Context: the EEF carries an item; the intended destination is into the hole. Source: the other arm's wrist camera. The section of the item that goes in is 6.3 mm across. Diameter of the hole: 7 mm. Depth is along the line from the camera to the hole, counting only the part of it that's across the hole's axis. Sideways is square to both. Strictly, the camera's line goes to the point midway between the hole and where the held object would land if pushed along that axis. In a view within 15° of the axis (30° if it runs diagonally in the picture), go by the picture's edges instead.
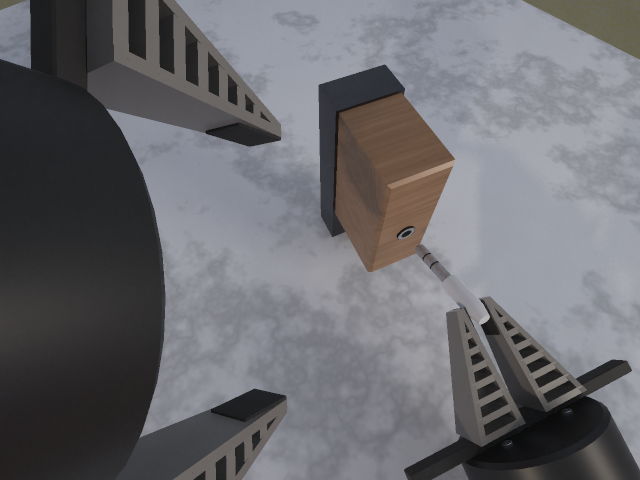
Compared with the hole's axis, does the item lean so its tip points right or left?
Left
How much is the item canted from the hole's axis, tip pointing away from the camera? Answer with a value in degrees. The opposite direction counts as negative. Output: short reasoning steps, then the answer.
If it were straight, the item would be seen about 71° from end-on
It's seen about 55° from end-on
Its tail end leans 71 - 55 = 16° towards the camera, so its tip points away from the camera
Final answer: 16
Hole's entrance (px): (406,233)
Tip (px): (418,247)
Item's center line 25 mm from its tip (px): (443,275)
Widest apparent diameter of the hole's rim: 12 px
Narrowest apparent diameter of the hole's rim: 4 px
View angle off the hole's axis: 68°
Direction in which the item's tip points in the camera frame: [-0.39, -0.60, 0.70]
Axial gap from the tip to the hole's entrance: 11.2 mm
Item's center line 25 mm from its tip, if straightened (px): (441,283)
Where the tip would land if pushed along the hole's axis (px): (408,232)
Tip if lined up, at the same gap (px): (415,248)
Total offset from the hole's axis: 1.7 mm
